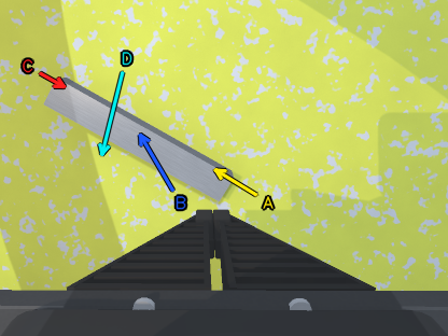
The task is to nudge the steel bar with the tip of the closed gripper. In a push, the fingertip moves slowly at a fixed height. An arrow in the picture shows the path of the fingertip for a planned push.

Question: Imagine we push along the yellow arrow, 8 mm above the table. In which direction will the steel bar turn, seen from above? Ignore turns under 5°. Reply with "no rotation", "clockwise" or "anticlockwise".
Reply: no rotation
